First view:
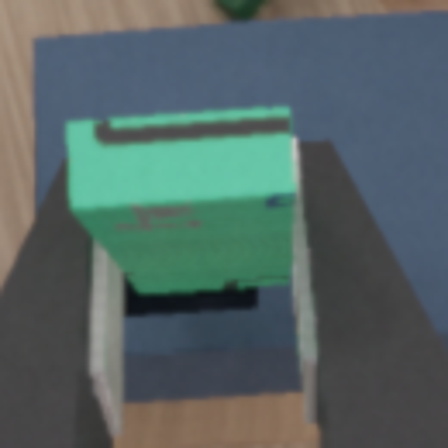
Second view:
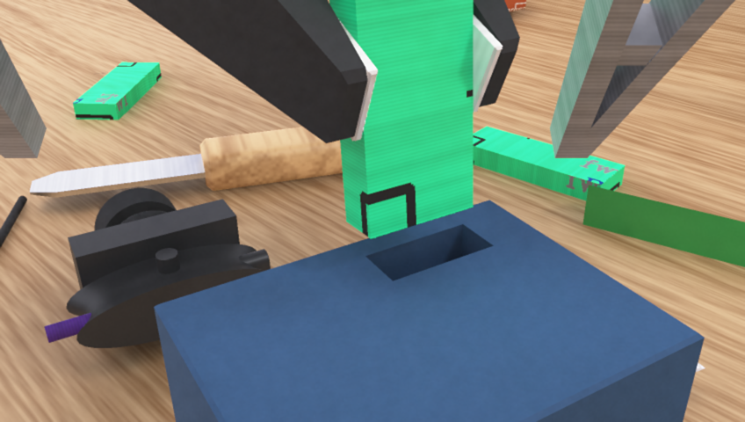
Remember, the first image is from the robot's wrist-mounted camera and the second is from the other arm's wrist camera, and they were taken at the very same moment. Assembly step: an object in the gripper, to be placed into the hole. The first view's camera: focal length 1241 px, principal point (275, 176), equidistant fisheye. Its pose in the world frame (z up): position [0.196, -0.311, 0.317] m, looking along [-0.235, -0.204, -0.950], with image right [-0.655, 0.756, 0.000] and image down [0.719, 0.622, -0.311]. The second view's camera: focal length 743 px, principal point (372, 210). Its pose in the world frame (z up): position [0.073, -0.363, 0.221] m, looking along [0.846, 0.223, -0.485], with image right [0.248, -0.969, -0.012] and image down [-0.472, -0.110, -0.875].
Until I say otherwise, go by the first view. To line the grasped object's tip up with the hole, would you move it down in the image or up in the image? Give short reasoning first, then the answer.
Lower end at (212, 260), hole at (183, 282)
Gap along the axis ≈ 8.4 mm
Pushed straight in, it lands at (216, 275)
Its miss has a component of 7.2 px up in the image
Scale that way ≈ 7.28 px/mm
Offset = 7.2 / 7.28 = 1.0 mm
Answer: down
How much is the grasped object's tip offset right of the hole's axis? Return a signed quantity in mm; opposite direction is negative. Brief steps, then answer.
Lower end at (212, 260), hole at (183, 282)
Gap along the axis ≈ 8.4 mm
Pushed straight in, it lands at (216, 275)
Its miss has a component of 32.7 px right
Scale that way ≈ 7.47 px/mm
Offset = 32.7 / 7.47 = 4.4 mm
Answer: 4.4
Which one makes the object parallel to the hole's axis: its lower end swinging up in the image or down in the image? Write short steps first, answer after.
Lower end at (212, 260)
50 mm back along its center line: (185, 173)
If it were straight, that would be at (185, 120)
The difference has a component of 51.4 px down in the image
At about 10.71 px/mm, that's 51.4 / 10.71 = 4.8 mm
Its upper end leans asin(4.8 / 50) = 6° that way, so its lower end points up in the image
Answer: down
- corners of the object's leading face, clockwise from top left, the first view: (138, 236), (284, 226), (288, 283), (141, 293)
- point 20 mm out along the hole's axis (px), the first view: (171, 243)
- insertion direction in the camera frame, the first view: [0.00, 0.31, 0.95]
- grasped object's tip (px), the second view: (410, 215)
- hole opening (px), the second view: (430, 250)
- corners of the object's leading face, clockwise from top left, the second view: (346, 222), (445, 193), (473, 207), (370, 239)
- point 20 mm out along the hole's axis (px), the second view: (433, 139)
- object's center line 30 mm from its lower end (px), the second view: (402, 19)
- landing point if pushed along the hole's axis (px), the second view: (409, 260)
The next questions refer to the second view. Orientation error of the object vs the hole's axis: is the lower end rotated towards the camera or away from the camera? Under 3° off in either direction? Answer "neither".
towards
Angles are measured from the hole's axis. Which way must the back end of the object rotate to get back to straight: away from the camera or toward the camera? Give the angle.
Toward the camera, 5°
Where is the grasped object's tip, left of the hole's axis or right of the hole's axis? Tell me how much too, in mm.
left, 3.3 mm
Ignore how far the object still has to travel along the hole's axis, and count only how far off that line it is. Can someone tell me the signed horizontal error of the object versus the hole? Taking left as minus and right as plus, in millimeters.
-3.3 mm
